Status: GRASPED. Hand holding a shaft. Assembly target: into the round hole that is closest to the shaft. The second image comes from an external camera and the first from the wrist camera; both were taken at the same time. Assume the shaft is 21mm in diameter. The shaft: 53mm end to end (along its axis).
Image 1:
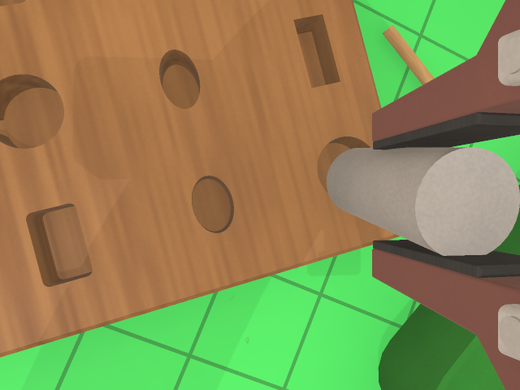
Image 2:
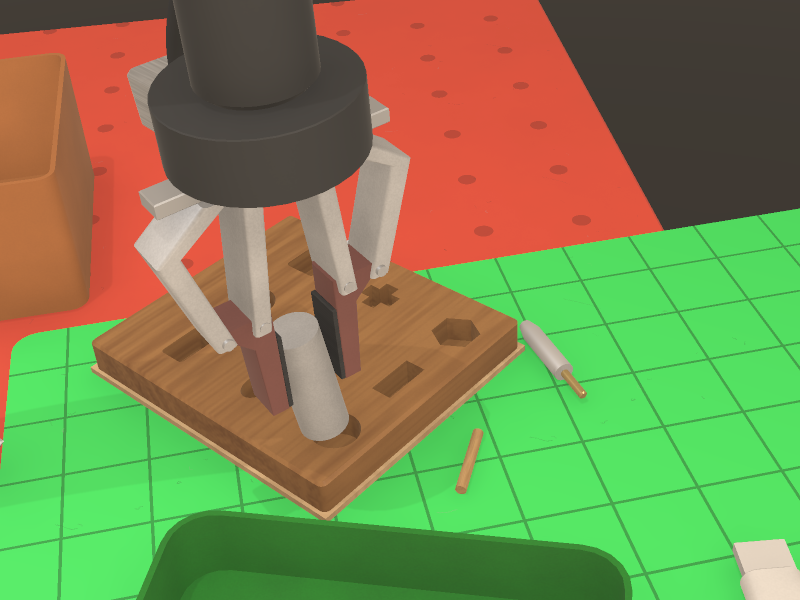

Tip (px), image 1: (358, 181)
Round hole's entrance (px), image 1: (348, 168)
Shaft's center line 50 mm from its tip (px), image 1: (458, 202)
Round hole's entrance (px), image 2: (335, 429)
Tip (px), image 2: (324, 421)
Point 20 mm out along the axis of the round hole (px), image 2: (331, 394)
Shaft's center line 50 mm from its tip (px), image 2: (294, 336)
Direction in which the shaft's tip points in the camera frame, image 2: [0.19, 0.73, 0.65]
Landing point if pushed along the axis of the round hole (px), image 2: (326, 435)
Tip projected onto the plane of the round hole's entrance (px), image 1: (349, 182)
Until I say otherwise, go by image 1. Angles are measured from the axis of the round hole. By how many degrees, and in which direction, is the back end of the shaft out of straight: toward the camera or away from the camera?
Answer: 3.5°, toward the camera
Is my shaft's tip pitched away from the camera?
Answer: Yes.
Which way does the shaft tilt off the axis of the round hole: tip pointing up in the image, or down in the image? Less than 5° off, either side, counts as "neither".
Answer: Up
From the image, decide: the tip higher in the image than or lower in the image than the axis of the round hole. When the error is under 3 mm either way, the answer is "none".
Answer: Lower
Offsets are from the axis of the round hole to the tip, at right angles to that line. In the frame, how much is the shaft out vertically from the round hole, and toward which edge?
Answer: 4.7 mm, toward the bottom edge
